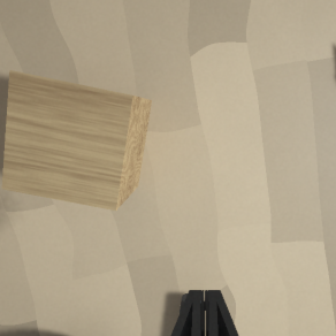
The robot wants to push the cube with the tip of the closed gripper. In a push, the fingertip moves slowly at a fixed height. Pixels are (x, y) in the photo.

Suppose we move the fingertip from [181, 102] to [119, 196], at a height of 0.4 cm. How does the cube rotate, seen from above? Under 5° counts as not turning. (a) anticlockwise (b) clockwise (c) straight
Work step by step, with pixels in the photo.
In the photo, it goes mostly down.
The center of mass is at [86, 139]. Projected to the push's height, it's at [99, 136].
The push's line passes right of the center of mass.
Pushing down, right of the center of mass, turns it clockwise.
Answer: b
